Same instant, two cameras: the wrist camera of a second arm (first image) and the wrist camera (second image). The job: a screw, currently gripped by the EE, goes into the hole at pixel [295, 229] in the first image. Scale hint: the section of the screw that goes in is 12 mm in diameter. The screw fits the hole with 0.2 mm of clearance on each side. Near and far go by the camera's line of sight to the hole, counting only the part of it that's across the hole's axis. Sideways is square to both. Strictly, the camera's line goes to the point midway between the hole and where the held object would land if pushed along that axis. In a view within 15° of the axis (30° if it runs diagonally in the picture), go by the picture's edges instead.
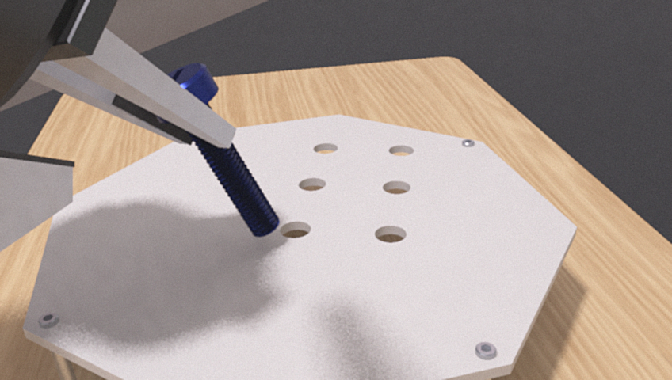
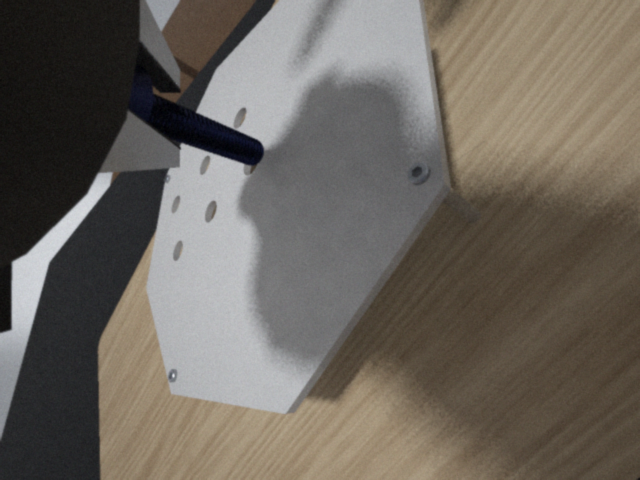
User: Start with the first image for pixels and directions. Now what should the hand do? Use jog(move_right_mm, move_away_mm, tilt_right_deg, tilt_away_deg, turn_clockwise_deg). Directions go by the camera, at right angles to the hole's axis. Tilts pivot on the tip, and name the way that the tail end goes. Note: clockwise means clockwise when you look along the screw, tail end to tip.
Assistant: jog(11.0, 8.0, 22, 1, 0)
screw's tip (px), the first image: [266, 227]
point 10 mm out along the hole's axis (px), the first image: [293, 208]
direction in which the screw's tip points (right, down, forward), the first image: [0.40, 0.77, 0.50]
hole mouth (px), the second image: [250, 163]
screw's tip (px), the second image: [253, 152]
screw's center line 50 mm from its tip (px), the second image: [148, 112]
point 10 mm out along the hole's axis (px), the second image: [232, 154]
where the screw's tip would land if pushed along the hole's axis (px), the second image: [267, 159]
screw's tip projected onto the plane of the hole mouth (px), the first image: [268, 243]
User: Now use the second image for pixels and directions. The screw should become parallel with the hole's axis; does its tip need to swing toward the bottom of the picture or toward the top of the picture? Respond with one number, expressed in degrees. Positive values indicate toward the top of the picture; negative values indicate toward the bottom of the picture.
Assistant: -4
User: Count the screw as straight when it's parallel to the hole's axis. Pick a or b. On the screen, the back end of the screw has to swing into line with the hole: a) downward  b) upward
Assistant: b
